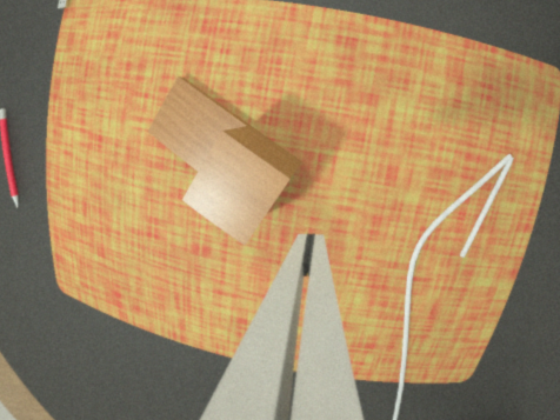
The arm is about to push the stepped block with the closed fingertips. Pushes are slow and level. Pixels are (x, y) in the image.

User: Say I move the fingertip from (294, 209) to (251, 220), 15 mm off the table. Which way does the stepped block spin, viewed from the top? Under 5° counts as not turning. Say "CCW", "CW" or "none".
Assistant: CW
